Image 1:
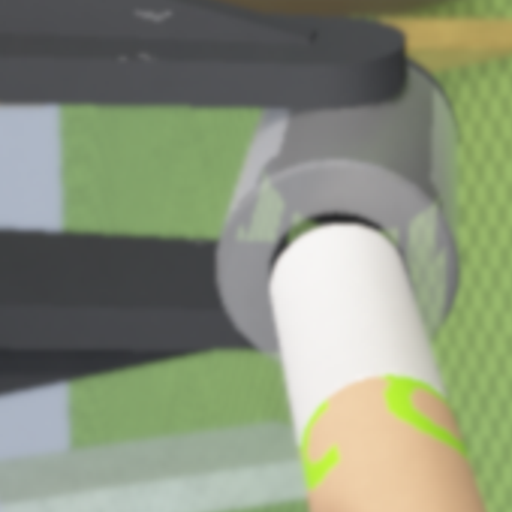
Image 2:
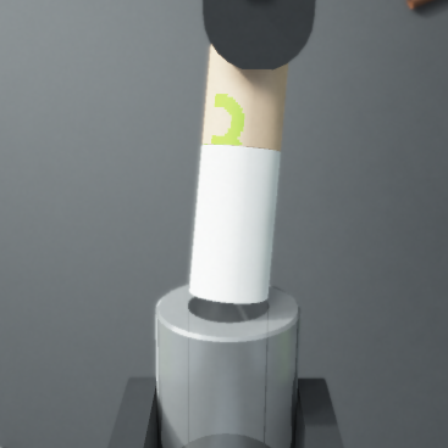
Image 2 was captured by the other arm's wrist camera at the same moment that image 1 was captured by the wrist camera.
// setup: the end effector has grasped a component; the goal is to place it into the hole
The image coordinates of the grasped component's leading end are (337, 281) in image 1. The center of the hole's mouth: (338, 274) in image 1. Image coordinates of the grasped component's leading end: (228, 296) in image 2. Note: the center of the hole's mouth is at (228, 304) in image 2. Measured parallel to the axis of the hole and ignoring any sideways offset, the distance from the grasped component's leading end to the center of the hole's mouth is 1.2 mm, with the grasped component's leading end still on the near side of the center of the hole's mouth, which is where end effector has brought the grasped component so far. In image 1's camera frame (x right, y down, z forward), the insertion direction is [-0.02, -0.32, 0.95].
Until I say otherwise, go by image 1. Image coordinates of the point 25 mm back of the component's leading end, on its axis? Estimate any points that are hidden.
(391, 489)
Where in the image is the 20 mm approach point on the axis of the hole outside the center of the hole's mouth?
(316, 415)
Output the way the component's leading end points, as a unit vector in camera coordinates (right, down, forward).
[-0.22, -0.37, 0.90]
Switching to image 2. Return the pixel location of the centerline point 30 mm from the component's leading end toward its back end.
(248, 73)
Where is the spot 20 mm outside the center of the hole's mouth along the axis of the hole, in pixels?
(230, 158)
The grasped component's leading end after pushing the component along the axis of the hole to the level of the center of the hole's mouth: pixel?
(228, 304)
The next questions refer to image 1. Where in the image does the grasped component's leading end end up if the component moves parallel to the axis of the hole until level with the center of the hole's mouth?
(338, 274)
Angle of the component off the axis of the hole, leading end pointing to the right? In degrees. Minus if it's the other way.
-12
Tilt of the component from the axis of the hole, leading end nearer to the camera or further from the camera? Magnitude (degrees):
nearer, 2 degrees
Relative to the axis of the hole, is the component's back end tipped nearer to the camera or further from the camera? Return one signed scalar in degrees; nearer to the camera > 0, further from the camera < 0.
-2
